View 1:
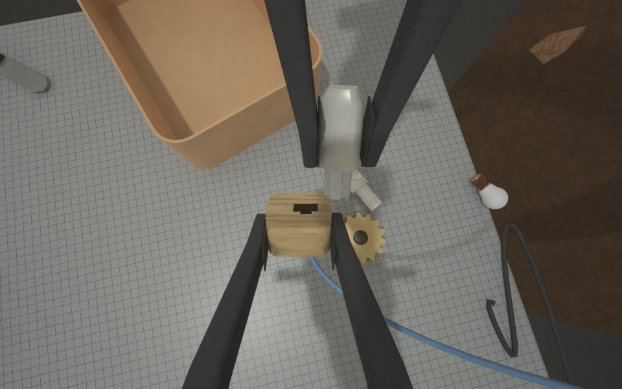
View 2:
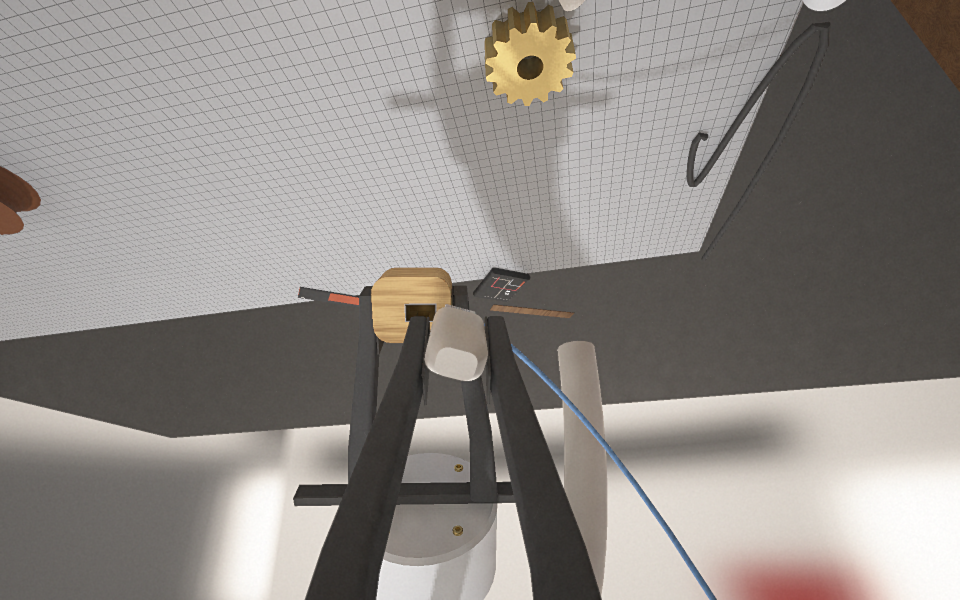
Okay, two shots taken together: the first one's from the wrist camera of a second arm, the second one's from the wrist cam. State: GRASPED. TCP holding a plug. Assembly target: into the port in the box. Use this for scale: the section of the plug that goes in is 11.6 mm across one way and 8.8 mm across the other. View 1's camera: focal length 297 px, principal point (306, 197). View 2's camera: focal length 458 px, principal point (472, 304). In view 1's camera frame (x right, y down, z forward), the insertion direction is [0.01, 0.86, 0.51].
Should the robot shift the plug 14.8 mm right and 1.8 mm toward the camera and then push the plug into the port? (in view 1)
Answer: Not yet. That move goes the wrong way. Twist the plug 16.1° counterclockwise, as seen from its tail end. Move the plug 14.8 mm left and 1.8 mm toward the camera. Then guide it straight in.
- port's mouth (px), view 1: (305, 207)
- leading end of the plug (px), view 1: (337, 194)
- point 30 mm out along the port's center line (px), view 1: (305, 149)
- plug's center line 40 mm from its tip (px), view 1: (341, 108)
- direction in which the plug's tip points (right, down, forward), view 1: [0.01, 0.86, 0.51]
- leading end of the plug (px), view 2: (458, 315)
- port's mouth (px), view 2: (420, 312)
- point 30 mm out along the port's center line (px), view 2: (412, 337)
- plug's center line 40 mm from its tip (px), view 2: (456, 353)
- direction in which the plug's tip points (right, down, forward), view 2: [-0.02, -0.26, 0.97]
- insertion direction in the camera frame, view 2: [-0.02, -0.26, 0.97]
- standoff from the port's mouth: 6.9 mm
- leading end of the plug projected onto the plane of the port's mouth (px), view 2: (458, 310)
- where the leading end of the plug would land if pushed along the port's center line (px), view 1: (336, 206)
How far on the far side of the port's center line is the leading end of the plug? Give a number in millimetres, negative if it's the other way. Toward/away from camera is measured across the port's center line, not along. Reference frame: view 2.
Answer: -3.7
